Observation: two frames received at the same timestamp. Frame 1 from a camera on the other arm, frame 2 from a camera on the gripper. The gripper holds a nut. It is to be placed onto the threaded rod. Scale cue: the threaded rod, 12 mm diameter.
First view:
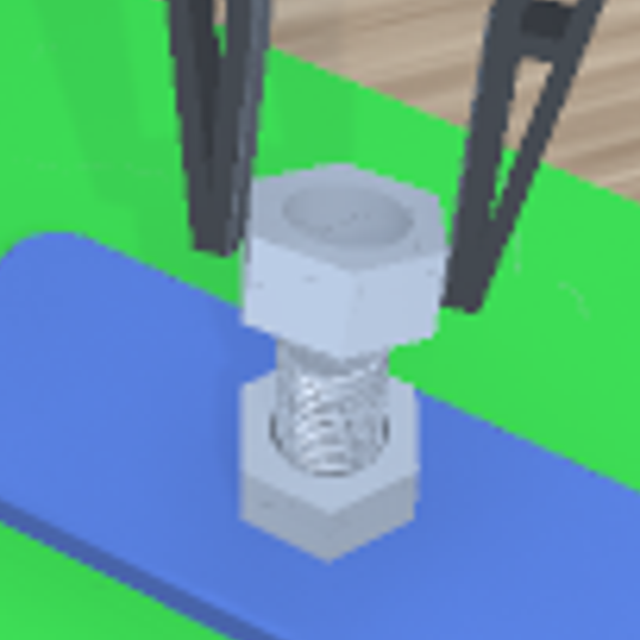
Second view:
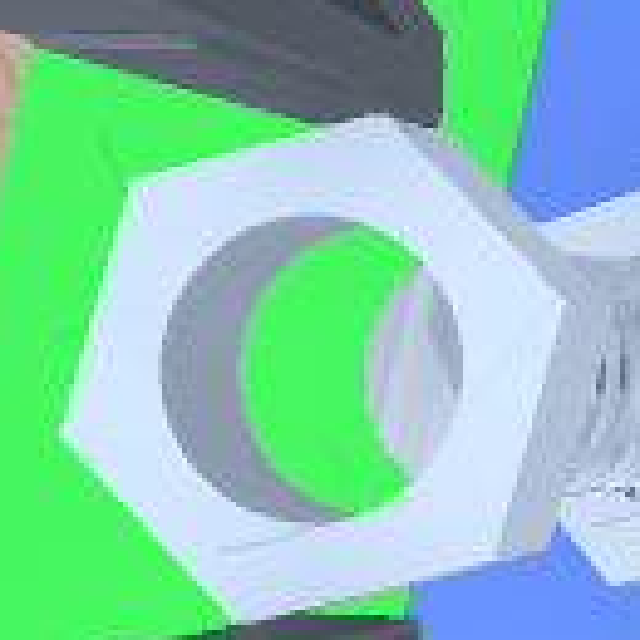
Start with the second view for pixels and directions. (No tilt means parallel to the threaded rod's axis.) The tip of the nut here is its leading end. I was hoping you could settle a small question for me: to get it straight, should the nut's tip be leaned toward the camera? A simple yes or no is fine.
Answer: Yes
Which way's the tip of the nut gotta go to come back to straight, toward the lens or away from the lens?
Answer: Toward
